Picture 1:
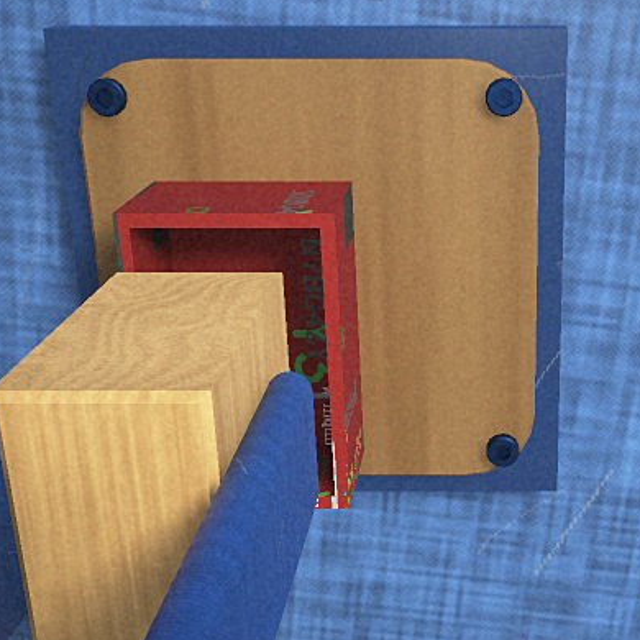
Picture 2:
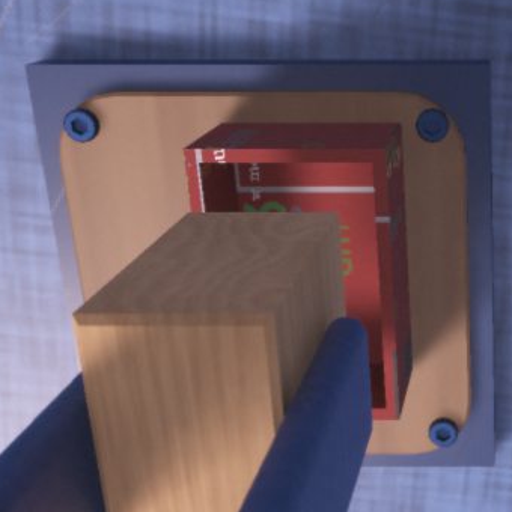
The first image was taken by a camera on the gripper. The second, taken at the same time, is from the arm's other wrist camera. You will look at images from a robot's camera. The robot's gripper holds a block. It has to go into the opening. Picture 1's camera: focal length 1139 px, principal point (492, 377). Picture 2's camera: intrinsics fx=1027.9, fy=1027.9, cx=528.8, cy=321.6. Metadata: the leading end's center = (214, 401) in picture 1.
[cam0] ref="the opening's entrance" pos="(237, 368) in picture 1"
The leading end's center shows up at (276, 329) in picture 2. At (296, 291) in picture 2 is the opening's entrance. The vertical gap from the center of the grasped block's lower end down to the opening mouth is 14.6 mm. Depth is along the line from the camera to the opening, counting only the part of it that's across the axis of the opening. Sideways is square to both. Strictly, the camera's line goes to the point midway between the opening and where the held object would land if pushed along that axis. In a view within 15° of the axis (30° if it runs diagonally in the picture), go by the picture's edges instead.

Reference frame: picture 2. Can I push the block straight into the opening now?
Yes. It's lined up and straight, so push it straight in.
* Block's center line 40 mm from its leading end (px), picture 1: (126, 551)
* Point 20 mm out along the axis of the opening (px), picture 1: (205, 423)
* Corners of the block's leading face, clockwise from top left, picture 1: (127, 277), (277, 277), (294, 515), (156, 515)
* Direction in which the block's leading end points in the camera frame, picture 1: [0.00, -0.37, 0.93]
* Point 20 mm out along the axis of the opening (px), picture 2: (267, 338)
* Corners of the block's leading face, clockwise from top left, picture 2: (197, 216), (333, 216), (349, 433), (224, 433)
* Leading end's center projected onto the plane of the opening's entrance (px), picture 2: (297, 296)
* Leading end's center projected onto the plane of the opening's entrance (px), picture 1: (236, 363)
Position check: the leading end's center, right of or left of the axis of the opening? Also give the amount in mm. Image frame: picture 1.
Left, 0.4 mm
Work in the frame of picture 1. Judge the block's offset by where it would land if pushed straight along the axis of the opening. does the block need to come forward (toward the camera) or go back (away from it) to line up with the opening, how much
back, 0.7 mm
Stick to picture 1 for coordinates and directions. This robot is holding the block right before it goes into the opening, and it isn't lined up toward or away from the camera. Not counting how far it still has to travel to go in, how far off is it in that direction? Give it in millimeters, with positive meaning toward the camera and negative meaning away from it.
+0.7 mm
